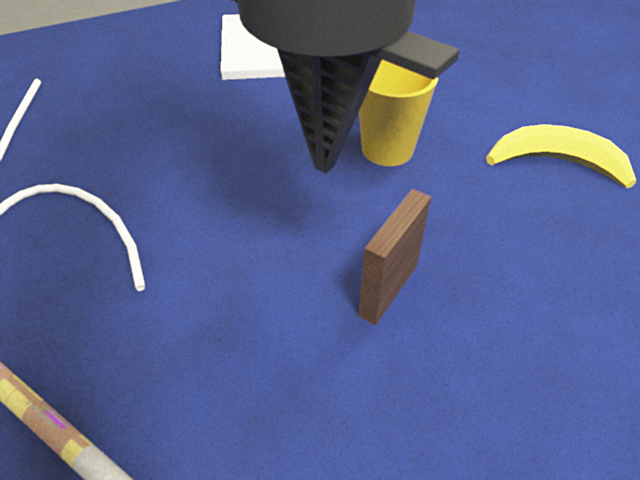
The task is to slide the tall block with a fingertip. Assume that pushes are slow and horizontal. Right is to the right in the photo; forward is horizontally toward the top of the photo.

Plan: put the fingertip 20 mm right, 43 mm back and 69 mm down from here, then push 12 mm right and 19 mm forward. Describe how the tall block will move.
It slides along with almost no turn.
